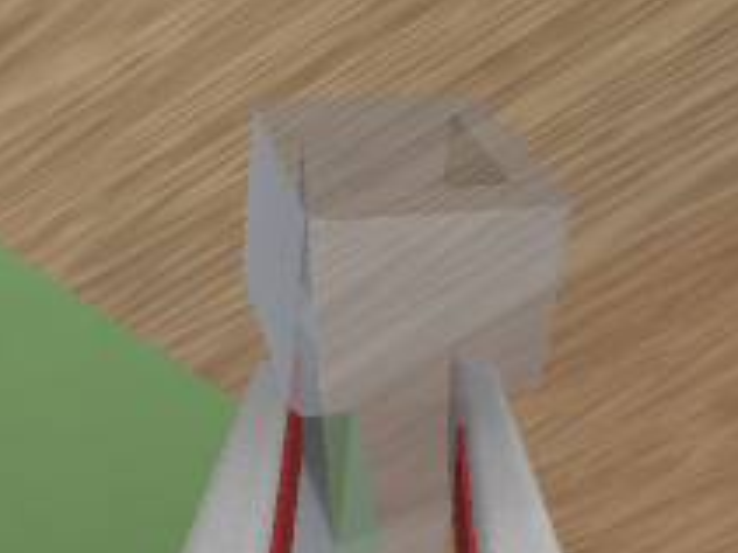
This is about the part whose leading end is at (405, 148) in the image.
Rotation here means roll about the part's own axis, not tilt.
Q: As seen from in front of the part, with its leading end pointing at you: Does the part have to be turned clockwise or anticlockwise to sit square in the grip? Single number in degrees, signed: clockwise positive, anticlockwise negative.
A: +18
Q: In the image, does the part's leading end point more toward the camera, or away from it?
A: toward
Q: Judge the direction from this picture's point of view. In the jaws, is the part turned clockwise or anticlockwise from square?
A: anticlockwise
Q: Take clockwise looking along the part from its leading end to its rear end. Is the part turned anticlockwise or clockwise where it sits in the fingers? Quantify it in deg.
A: anticlockwise, 18 degrees
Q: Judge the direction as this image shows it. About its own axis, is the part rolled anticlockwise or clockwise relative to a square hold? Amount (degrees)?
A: anticlockwise, 18 degrees
